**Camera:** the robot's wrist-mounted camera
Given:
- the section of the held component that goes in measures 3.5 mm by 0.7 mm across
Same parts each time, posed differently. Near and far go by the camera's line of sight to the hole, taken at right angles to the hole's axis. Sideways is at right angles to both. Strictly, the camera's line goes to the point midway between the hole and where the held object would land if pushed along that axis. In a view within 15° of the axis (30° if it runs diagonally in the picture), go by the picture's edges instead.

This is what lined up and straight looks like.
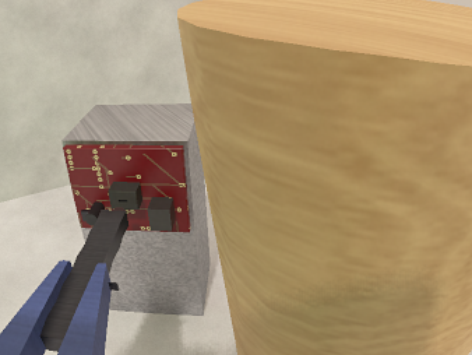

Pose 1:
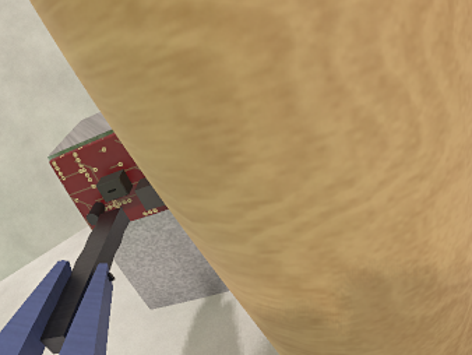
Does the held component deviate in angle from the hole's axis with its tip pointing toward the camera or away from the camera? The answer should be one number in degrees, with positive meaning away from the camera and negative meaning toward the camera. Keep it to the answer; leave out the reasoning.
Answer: 0
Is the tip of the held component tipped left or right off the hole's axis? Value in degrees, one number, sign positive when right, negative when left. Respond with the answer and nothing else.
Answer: 0
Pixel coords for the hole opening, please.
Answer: (111, 190)
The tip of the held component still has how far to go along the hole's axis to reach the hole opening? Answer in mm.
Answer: 10.0 mm
